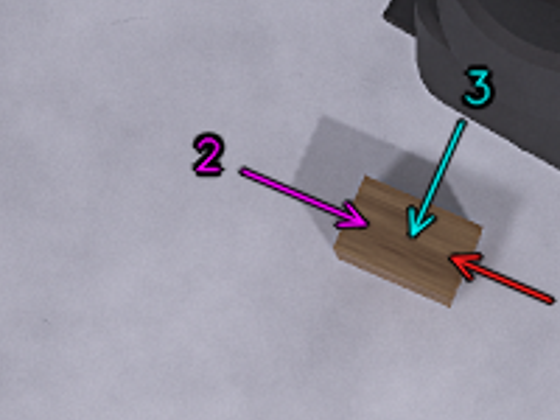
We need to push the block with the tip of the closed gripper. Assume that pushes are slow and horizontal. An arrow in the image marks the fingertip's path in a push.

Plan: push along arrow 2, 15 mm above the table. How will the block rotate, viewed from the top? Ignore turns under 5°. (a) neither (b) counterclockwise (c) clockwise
a
